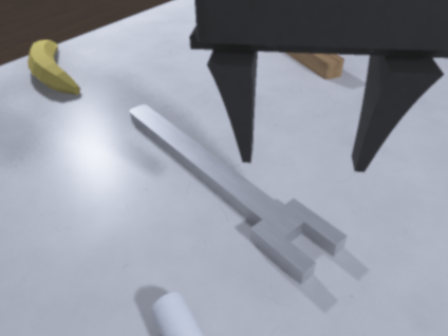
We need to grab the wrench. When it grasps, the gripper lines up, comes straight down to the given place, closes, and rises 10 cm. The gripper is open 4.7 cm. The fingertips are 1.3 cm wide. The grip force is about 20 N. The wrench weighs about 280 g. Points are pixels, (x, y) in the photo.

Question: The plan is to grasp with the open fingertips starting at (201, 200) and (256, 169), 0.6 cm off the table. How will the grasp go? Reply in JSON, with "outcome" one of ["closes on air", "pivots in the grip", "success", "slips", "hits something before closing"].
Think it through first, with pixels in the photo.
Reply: Way in: clear.
The fingers overlap it by 0.4 cm from their tips.
Width at the pads: 1.5 cm
Once gripped, the pads press on it head-on.
Weight: about 280 g
Center of mass: (216, 174), 1.4 cm horizontally from the middle of where it's gripped
The pads can hold that.
Answer: {"outcome": "success"}
